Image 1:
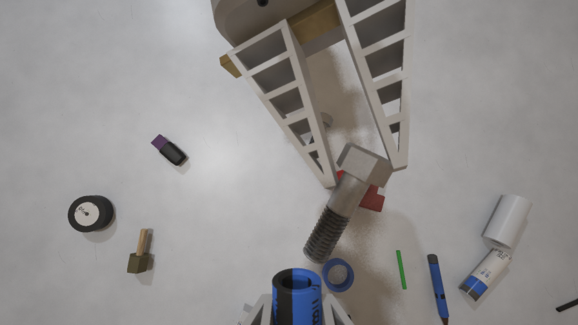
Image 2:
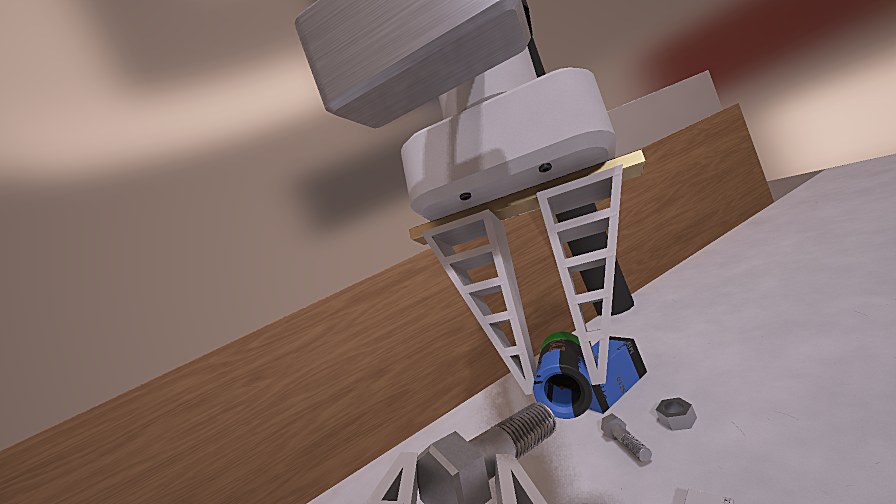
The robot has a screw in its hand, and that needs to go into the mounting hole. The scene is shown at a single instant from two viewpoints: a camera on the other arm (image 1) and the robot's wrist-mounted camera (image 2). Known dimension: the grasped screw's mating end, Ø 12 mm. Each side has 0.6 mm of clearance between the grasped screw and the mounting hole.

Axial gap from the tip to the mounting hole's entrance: 8.2 mm

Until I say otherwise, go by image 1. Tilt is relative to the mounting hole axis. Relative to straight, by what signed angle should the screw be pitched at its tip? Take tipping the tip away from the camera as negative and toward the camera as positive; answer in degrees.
+10°

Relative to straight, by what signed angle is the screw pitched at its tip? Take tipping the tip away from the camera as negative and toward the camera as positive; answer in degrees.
-10°
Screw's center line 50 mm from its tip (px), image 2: (440, 484)
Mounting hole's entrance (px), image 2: (562, 392)
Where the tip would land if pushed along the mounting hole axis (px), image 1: (314, 273)
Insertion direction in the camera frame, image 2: [0.33, -0.11, 0.94]

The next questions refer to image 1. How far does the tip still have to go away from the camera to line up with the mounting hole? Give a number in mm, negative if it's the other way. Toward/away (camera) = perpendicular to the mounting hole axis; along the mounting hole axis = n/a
-4.9

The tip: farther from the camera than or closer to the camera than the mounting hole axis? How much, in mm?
Farther, 4.9 mm

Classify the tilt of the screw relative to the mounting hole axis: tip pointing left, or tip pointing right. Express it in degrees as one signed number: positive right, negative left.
-27

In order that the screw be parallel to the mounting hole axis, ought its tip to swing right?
Yes
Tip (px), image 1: (314, 255)
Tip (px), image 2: (542, 418)
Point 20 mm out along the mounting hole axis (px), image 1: (295, 233)
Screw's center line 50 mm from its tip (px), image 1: (368, 155)
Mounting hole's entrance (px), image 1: (296, 279)
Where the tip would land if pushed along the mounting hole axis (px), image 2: (544, 407)

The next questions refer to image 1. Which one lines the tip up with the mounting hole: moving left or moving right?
Left

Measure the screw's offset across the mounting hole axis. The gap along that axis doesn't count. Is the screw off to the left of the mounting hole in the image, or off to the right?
It's off to the right.

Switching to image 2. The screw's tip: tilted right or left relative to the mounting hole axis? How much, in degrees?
Right, 28 degrees

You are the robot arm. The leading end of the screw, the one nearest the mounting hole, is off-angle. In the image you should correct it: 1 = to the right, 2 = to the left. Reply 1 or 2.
2
